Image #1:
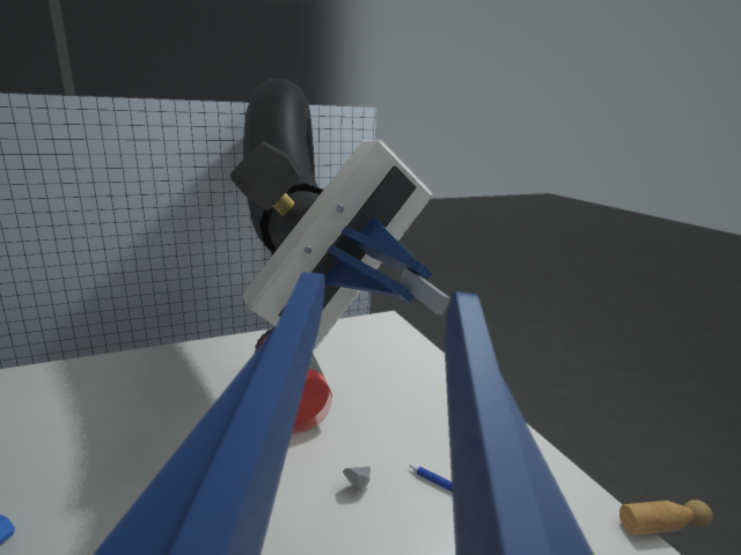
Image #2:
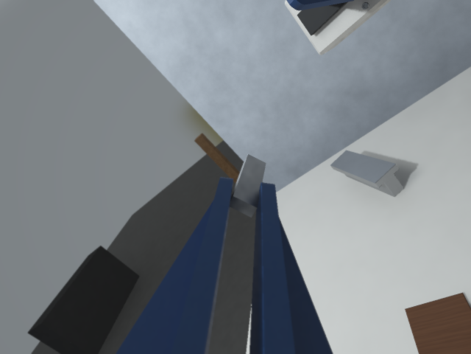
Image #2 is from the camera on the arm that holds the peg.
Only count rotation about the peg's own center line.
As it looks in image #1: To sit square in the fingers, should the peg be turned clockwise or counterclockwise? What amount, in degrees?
Clockwise, 19 deg
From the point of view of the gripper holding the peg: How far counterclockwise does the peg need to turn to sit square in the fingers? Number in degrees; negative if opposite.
19
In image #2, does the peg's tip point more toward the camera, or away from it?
Away
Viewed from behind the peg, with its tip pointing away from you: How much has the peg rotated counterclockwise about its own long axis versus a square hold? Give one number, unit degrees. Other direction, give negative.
-19
